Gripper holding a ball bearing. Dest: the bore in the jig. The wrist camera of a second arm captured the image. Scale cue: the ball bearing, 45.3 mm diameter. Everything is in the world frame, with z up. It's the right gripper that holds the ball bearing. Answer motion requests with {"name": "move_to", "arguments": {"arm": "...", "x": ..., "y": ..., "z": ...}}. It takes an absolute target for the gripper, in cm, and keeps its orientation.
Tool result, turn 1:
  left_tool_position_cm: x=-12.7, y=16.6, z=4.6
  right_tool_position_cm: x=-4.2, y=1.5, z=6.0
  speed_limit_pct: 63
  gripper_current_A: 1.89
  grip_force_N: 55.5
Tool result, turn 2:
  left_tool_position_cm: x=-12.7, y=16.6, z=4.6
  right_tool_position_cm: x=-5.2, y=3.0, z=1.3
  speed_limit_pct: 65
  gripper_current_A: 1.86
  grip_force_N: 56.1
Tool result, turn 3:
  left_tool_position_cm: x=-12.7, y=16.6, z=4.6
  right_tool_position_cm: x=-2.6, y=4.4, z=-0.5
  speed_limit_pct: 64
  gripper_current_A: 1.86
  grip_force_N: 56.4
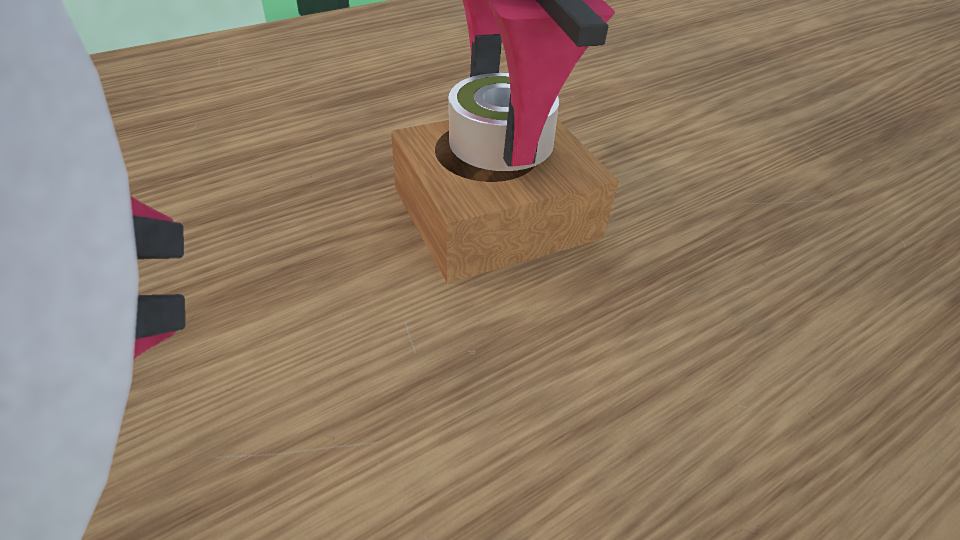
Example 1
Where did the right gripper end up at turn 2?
x=-5.2, y=3.0, z=1.3
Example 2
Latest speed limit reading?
64%
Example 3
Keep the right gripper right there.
{"name": "move_to", "arguments": {"arm": "right", "x": -2.6, "y": 4.4, "z": -0.5}}
